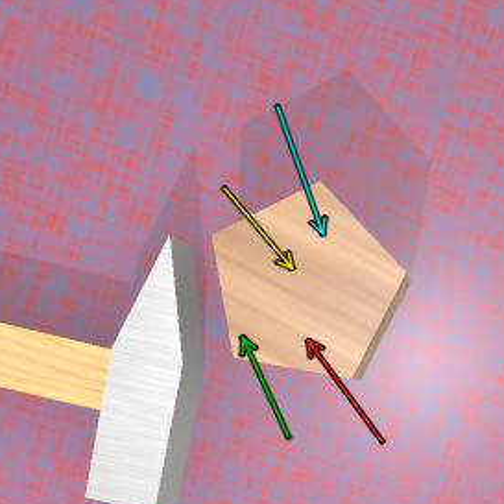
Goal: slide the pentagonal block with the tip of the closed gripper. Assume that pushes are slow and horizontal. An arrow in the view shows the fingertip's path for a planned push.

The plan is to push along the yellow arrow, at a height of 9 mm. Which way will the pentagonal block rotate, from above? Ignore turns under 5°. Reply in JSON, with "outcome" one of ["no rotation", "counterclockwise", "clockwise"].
{"outcome": "no rotation"}
